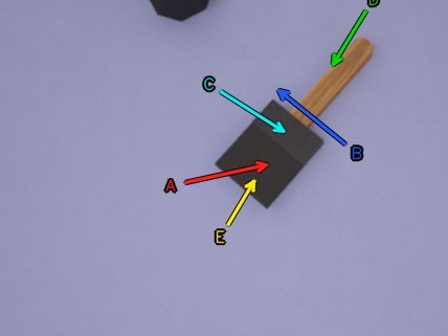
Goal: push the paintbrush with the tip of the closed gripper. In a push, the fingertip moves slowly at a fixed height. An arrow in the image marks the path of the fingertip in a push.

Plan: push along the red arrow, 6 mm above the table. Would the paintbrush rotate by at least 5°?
Yes.
